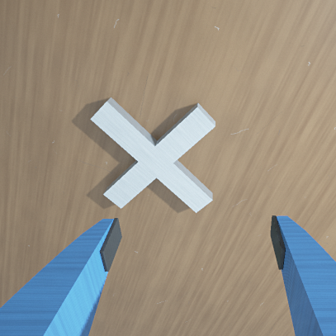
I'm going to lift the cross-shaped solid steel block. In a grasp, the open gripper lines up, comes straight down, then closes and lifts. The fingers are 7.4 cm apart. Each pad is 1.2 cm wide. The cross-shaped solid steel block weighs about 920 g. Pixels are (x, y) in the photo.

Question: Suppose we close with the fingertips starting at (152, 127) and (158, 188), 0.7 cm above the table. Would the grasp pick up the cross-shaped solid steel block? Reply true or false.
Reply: true
